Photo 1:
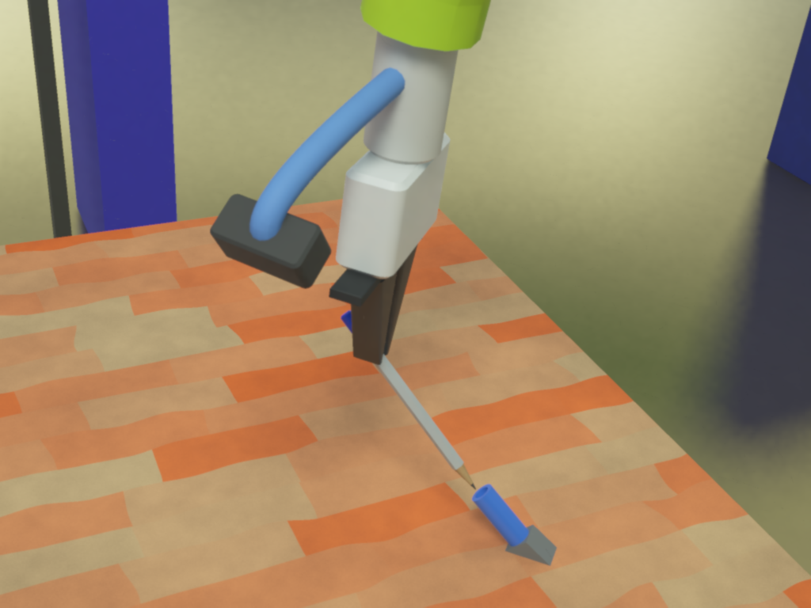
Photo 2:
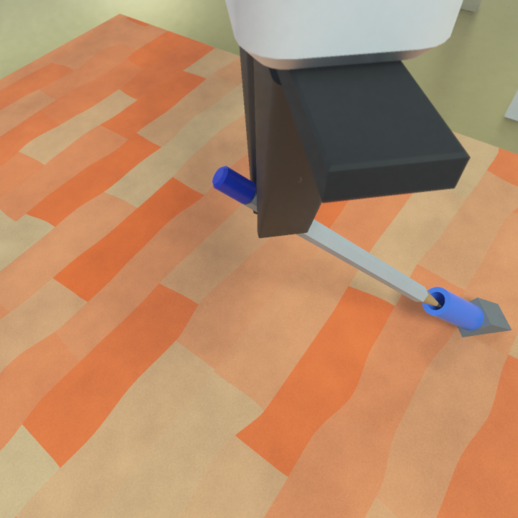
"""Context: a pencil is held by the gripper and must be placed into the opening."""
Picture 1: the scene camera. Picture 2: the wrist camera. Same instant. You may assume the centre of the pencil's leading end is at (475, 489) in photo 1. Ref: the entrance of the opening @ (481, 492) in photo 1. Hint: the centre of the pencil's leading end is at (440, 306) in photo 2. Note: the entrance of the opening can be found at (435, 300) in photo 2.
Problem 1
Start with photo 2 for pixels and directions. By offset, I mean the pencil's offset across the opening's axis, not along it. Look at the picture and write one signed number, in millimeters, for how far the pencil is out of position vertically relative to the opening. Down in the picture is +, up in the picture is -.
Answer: +1.4 mm
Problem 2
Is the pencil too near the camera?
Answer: Yes
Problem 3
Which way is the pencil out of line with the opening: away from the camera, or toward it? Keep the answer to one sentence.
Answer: It is out of line toward the camera.
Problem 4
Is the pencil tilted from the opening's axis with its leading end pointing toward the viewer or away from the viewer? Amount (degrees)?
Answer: 4° toward
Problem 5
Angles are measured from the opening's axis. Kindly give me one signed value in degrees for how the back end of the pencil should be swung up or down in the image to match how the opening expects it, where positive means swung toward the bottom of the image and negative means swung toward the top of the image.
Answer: +3°
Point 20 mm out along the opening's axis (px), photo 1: (461, 468)
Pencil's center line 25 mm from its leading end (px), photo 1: (451, 456)
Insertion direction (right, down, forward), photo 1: [0.62, 0.76, 0.18]
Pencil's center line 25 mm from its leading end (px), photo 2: (411, 289)
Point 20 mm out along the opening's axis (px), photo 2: (414, 290)
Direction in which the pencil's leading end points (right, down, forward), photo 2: [0.76, 0.37, 0.53]
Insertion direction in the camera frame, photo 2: [0.75, 0.30, 0.59]
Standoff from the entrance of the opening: 6.7 mm
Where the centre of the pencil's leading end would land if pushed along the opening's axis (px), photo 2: (447, 309)
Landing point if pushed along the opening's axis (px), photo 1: (482, 497)
